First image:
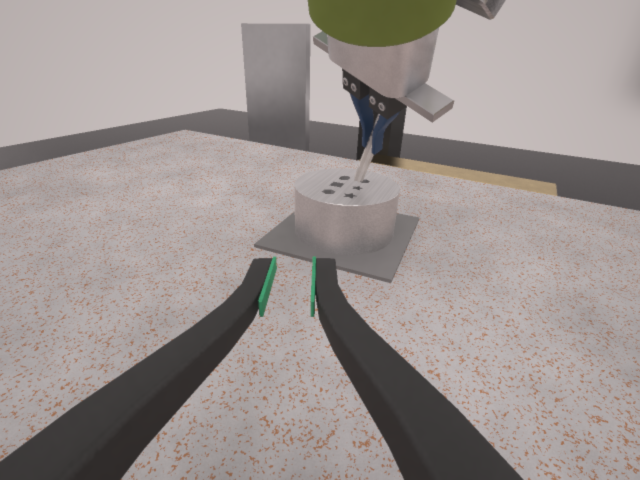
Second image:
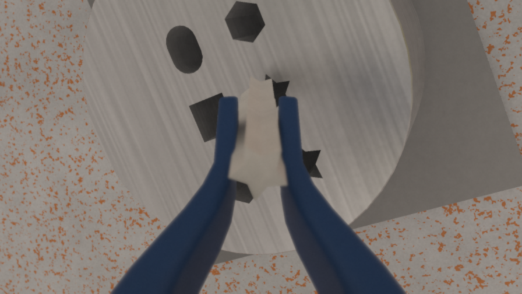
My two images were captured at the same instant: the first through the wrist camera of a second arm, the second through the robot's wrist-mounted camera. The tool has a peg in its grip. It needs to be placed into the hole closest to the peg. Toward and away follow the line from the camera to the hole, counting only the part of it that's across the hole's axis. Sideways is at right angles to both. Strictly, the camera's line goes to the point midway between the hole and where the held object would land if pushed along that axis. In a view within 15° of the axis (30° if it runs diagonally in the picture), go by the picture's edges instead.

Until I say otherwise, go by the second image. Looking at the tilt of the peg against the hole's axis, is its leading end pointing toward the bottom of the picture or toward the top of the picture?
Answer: Up
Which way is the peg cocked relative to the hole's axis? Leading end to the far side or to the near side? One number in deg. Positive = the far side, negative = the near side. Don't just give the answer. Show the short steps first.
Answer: Leading end at [258, 91]
50 mm back along its center line: [259, 156]
If it were straight, that would be at [149, 148]
The difference has a component of 81.7 px to the near side
At about 5.65 px/mm, that's 81.7 / 5.65 = 14.5 mm
Its back end leans asin(14.5 / 50) = 17° that way, so its leading end points to the far side
Answer: 17
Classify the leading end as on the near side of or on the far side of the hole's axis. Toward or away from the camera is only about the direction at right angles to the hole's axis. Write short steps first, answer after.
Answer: The second image: leading end at [258, 91], hole at [274, 94]
The first image: leading end at [357, 179], hole at [357, 188]
Let g be the gap along the axis, d the offset away from the second image's camera, and s the offset downward in the second image
s ≈ -2.3 mm
In the second image it looks 2.8 mm out along the axis: 0.36 g + 0.93 d + 0.02 s = 2.8
In the first image it looks 6.7 mm out along the axis: 0.94 g + 0.06 d - 0.34 s = 6.7
Solving: g = 6.3 mm, d = 0.6 mm
Answer: Far side
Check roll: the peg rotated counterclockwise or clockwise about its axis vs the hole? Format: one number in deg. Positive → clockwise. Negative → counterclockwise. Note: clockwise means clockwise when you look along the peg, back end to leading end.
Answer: -4
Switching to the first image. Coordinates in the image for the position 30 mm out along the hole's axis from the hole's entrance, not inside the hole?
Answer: [360, 152]
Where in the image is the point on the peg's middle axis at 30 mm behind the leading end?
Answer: [370, 148]
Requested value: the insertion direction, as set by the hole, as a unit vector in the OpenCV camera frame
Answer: [-0.03, 0.87, 0.49]
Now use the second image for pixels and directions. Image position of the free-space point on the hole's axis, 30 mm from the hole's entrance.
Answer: [226, 121]
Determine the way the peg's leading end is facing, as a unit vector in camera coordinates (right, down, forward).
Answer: [0.00, -0.29, 0.96]
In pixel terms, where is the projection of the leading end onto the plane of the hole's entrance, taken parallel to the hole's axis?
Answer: [267, 87]
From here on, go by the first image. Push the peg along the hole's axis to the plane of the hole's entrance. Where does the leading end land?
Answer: [357, 187]
